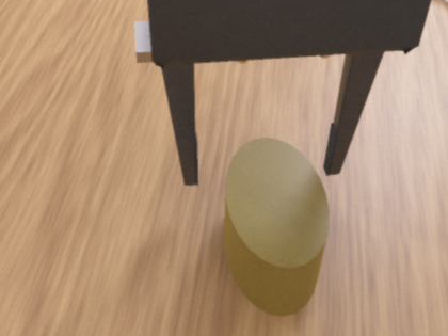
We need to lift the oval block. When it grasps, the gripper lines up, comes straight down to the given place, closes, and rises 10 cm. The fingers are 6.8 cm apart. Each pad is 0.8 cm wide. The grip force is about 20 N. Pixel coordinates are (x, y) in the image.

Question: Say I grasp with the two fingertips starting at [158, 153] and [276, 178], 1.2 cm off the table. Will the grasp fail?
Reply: Yes
